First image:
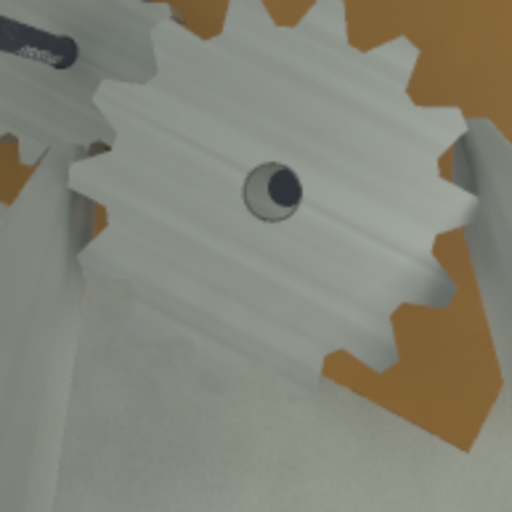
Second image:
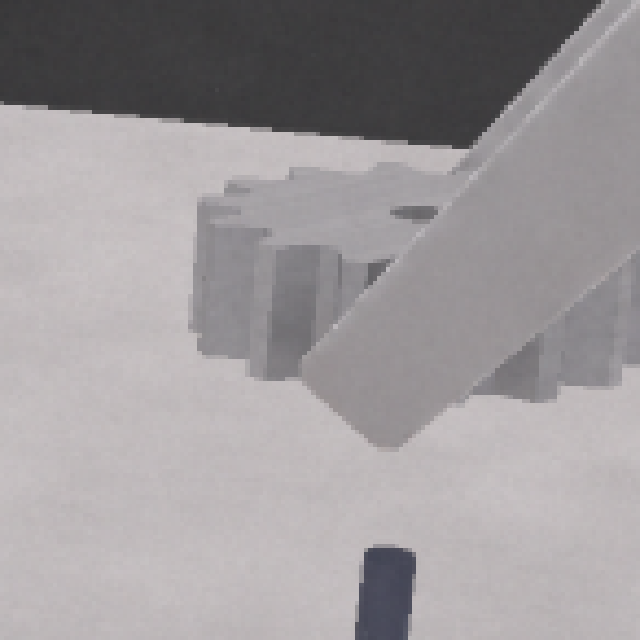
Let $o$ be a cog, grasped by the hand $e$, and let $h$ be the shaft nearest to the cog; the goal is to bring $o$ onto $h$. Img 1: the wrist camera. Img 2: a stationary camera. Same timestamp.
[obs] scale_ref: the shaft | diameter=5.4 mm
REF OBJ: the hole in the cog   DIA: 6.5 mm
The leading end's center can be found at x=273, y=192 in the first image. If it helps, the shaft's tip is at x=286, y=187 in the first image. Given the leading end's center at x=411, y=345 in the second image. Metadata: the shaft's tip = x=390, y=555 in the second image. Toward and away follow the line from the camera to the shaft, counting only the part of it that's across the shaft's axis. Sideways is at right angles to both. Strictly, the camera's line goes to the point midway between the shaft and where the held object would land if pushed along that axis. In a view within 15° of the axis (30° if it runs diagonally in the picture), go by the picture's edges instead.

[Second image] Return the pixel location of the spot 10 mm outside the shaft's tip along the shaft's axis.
x=400, y=469
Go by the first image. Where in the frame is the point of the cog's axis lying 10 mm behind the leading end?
x=272, y=192
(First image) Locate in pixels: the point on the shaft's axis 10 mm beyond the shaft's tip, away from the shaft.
x=281, y=190
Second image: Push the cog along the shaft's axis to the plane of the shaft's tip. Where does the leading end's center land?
x=388, y=555
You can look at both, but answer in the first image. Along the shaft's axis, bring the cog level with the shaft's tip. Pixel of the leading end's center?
x=287, y=185
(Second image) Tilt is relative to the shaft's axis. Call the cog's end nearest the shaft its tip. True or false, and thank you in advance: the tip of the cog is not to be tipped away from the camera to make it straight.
False
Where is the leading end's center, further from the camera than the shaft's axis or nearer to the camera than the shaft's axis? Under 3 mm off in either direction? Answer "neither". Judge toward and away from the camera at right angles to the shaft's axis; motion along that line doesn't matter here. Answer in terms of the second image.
neither
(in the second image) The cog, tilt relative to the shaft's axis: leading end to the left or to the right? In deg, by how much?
Right, 1 degree
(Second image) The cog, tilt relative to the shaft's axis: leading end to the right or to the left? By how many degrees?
Right, 1 degree
